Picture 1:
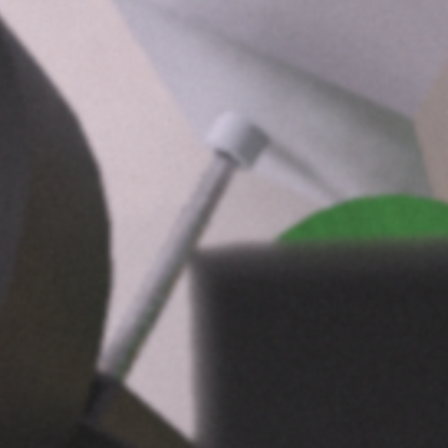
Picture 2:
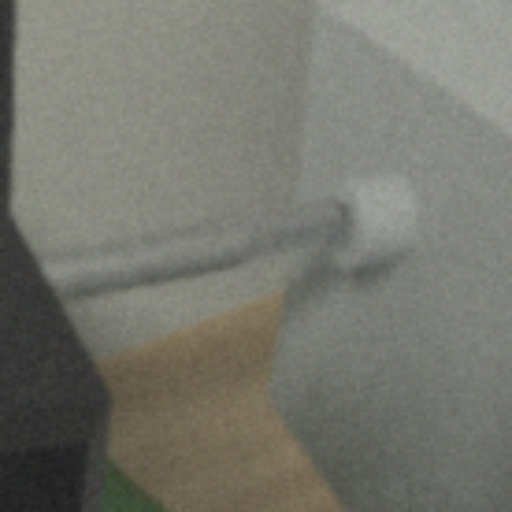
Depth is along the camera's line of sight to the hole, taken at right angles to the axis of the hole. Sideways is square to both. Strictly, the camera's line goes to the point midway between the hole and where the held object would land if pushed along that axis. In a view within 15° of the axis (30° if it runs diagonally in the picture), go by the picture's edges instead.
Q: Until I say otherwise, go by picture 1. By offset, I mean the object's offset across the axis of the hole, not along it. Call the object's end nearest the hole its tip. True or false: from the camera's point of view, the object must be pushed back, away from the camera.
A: False

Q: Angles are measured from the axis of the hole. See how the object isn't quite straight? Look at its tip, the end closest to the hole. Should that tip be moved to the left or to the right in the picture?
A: Right

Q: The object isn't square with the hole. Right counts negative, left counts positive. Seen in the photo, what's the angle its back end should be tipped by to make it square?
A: 4.1°

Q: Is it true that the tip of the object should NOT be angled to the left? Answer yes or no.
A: yes
